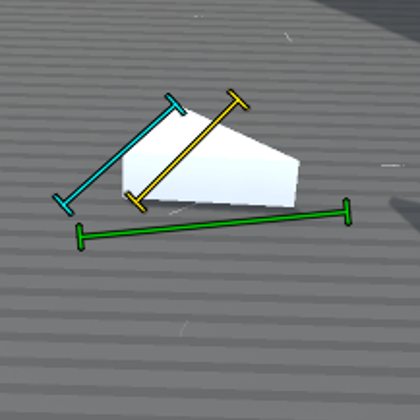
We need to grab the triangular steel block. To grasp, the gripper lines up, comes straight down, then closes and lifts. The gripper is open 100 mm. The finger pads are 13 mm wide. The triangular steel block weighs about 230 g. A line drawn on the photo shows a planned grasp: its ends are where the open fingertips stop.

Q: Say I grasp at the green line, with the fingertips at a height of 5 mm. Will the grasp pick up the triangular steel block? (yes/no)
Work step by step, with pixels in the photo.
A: Open fingertips: (80, 237) and (347, 212)
Way in: clear.
Between the pads: nothing. They close 9 mm to the side of it.
Answer: no
